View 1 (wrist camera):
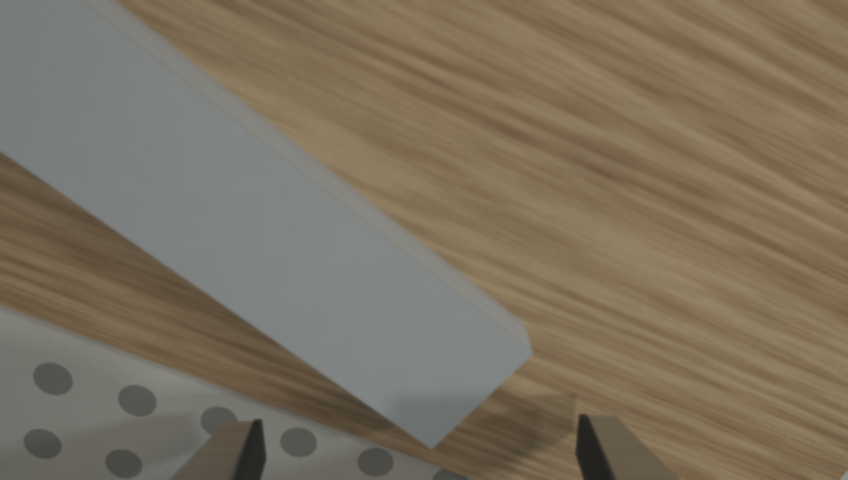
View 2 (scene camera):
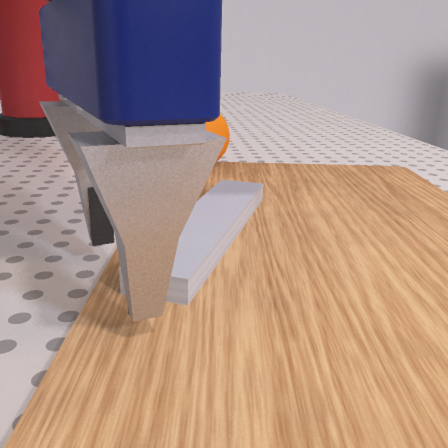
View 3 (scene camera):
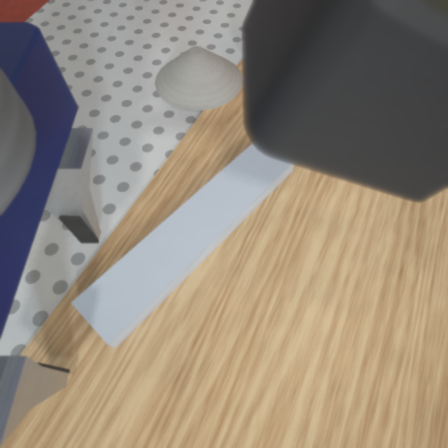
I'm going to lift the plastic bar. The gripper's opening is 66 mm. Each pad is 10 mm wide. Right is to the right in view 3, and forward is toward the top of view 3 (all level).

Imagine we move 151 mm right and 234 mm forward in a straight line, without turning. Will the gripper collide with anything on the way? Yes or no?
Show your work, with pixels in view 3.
Path of the gripper's tip: [76, 300] to [307, 37]
Height above the table: 9 mm to 9 mm
After 19 mm, a finger hits the plastic bar at [97, 332].
Answer: Yes
